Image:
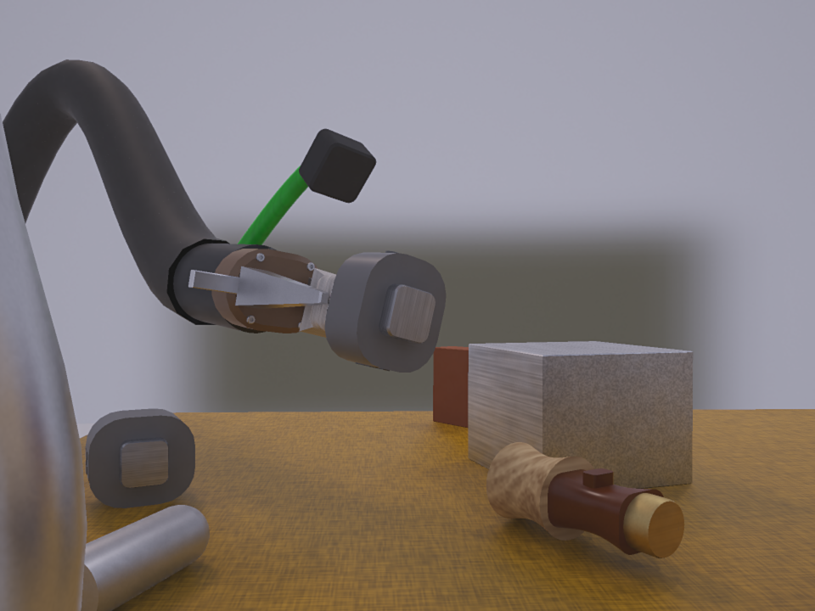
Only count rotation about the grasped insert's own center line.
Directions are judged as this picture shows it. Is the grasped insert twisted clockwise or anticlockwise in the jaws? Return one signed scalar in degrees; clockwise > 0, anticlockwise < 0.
6

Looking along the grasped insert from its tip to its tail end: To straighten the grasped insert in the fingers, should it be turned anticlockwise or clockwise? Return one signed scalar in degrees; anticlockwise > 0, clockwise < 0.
6

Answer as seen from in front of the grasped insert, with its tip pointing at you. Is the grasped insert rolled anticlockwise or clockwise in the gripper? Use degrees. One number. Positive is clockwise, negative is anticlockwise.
6
